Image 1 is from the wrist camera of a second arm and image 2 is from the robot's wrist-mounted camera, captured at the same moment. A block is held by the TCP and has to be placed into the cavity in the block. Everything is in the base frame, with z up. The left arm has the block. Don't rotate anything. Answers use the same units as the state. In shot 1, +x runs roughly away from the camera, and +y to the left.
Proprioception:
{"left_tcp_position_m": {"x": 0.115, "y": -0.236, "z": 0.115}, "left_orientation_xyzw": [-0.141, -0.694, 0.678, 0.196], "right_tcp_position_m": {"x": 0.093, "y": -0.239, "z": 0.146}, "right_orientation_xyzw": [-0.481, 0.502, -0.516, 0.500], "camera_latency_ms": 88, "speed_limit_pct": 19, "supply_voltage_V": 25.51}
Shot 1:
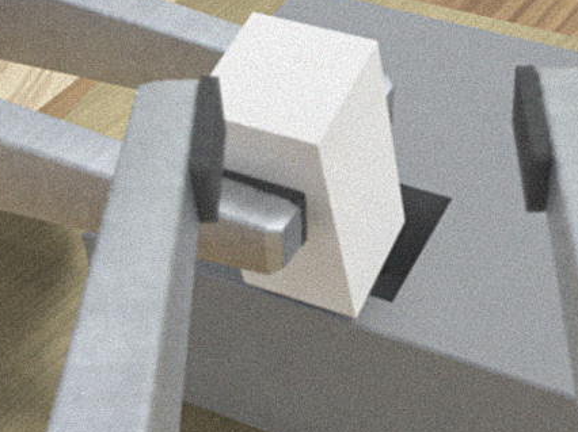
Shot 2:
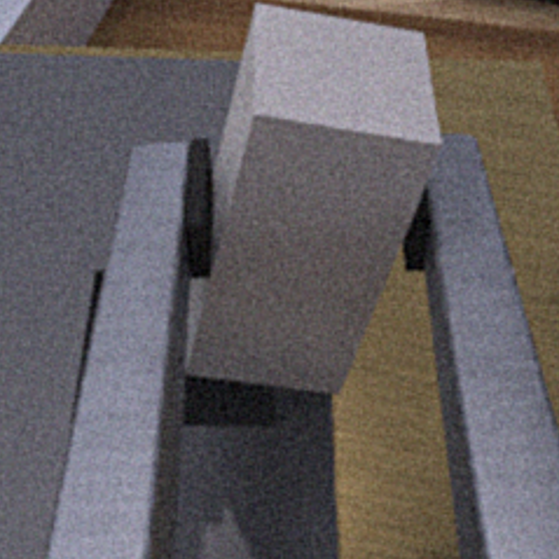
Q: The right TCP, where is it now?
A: {"x": 0.093, "y": -0.239, "z": 0.146}

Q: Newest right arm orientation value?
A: [-0.481, 0.502, -0.516, 0.500]

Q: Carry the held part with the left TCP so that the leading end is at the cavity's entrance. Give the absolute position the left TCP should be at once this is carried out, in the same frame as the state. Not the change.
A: {"x": 0.124, "y": -0.240, "z": 0.111}

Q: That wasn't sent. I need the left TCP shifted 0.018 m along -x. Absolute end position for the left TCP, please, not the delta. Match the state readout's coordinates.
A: {"x": 0.097, "y": -0.236, "z": 0.115}
